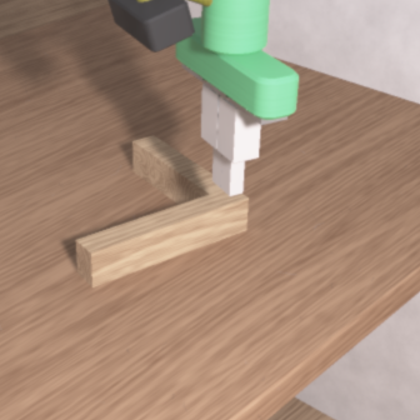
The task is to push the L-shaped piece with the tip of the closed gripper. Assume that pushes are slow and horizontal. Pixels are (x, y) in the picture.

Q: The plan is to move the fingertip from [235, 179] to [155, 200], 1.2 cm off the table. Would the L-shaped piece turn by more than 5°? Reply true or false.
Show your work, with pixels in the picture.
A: In the picture, it goes mostly left.
The center of mass is at [172, 208]. Projected to the push's height, it's at [172, 213].
The push's line passes above the center of mass.
Pushing left, above the center of mass, turns it counterclockwise.
Answer: true
